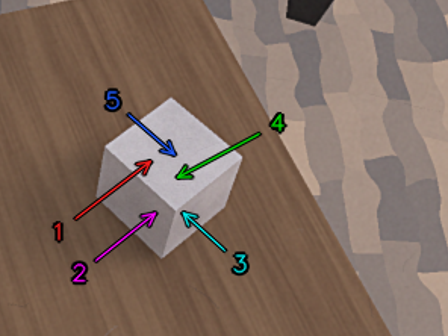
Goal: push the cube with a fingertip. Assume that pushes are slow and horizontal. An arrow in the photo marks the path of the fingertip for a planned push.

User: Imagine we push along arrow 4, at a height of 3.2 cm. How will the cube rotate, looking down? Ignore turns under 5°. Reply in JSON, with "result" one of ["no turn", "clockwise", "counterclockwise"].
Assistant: {"result": "clockwise"}
